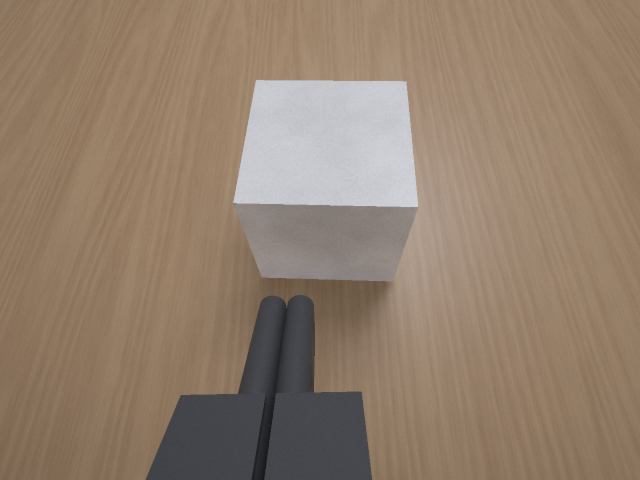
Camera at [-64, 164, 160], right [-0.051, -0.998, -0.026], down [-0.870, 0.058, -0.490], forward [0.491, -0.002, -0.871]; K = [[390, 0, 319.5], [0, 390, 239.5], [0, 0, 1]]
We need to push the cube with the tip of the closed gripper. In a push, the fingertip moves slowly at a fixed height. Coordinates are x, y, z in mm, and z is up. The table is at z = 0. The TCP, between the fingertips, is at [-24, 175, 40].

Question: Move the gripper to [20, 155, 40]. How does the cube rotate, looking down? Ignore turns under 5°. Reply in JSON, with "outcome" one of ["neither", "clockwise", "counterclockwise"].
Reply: {"outcome": "counterclockwise"}
